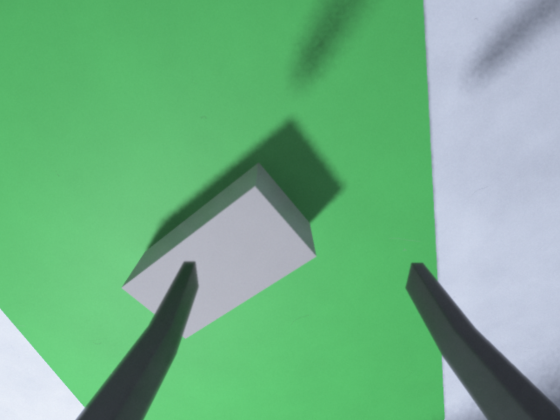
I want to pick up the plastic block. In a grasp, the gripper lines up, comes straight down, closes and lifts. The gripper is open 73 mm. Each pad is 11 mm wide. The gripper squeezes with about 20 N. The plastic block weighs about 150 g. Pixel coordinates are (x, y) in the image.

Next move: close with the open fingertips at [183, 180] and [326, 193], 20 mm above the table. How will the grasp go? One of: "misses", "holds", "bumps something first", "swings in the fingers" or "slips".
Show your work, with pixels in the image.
Way in: clear.
The fingers overlap it by 16 mm from their tips.
They meet a corner or a slope.
That's too steep for friction to hold.
Answer: slips
